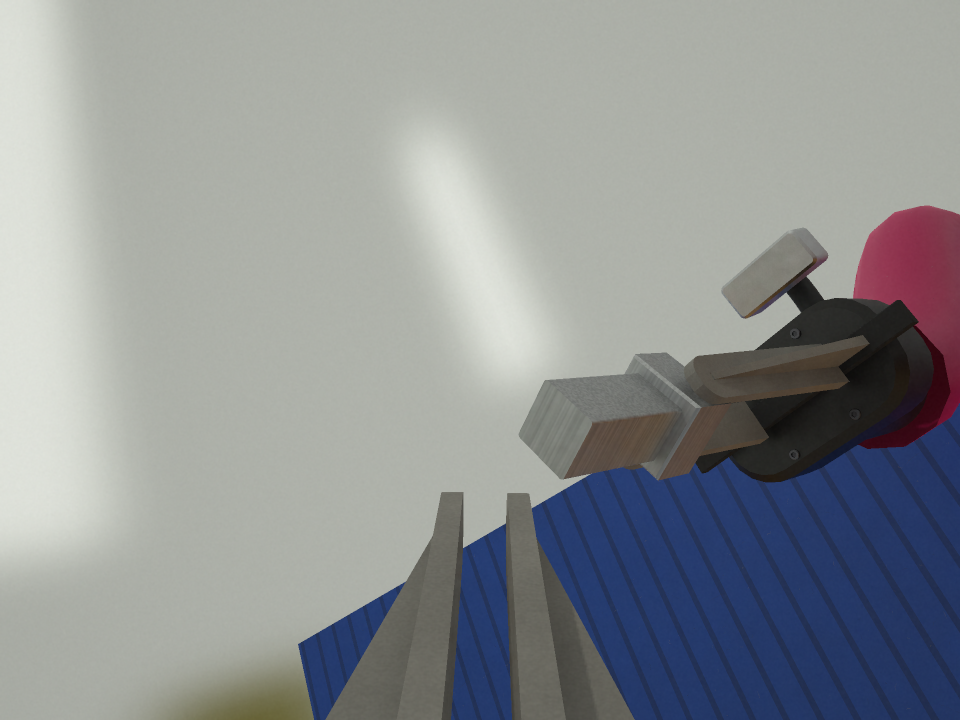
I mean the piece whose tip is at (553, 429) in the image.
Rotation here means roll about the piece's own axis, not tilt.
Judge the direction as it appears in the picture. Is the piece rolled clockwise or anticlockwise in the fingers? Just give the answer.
Anticlockwise
